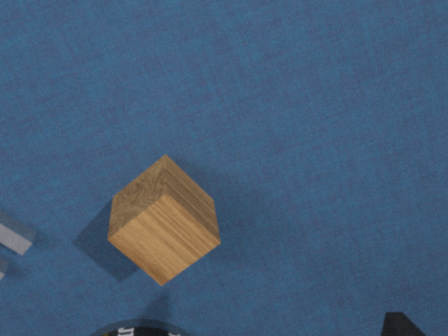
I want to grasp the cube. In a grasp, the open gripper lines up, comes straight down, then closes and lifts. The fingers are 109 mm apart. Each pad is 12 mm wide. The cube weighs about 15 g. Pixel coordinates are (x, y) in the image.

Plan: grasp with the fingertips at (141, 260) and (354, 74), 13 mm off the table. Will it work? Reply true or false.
true
